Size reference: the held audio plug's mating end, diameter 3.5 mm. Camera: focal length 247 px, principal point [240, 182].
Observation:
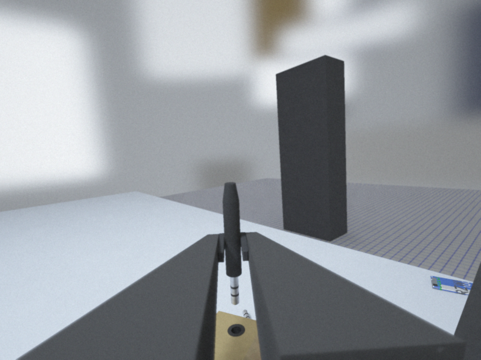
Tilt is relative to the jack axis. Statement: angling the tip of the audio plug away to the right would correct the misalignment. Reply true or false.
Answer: true
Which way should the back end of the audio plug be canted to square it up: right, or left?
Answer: It should be canted left.
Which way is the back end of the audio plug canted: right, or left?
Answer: It's canted right.
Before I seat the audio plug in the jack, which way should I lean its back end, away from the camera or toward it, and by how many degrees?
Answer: Away from the camera, by 4 degrees.
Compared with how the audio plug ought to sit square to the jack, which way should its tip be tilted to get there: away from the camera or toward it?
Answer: Toward it
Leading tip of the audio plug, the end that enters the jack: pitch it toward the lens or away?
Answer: Toward the lens
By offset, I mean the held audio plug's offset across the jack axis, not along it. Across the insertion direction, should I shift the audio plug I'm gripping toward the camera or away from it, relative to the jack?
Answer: I should shift it toward the camera.
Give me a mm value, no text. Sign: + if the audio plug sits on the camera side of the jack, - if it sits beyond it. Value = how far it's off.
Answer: -3.3
